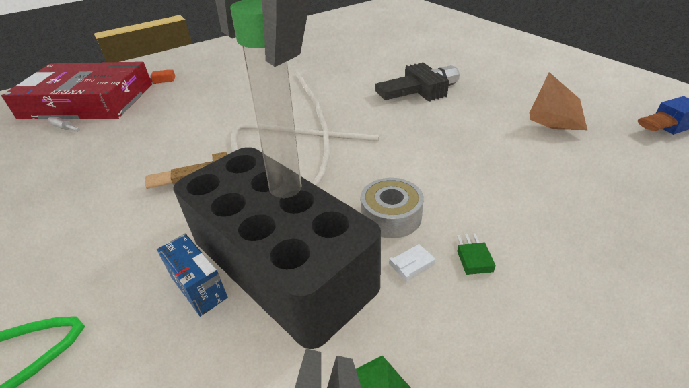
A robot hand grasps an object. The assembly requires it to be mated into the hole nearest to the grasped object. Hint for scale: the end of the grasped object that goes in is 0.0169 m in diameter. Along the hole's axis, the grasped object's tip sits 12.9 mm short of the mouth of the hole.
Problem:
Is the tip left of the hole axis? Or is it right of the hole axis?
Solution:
Left

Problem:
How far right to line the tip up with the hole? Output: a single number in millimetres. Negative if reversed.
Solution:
4.4

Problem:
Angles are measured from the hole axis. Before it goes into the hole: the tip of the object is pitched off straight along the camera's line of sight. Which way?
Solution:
Away from the lens

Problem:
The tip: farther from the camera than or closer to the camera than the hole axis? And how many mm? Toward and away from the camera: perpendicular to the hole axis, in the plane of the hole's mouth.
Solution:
Closer, 3.3 mm

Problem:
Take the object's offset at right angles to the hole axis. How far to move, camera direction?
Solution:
3.3 mm away from the camera.

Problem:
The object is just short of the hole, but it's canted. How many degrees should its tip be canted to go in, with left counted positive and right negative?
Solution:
-1.6°

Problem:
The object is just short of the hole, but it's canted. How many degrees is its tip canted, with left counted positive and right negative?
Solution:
+1.6°

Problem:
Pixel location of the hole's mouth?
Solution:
(296,201)

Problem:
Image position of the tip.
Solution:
(285,188)

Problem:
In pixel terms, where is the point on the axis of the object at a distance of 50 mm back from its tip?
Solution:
(272,103)

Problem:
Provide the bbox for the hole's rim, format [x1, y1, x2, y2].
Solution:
[279, 190, 314, 213]

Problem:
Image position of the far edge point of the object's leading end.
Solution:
(284,179)

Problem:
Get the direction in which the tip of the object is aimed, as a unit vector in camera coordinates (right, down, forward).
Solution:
[0.02, 0.74, 0.67]

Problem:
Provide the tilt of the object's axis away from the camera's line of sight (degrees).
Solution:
49.4°

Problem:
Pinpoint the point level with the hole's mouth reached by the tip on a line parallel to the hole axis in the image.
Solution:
(289,206)

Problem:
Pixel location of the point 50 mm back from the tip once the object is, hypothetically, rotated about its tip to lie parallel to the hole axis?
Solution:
(269,101)
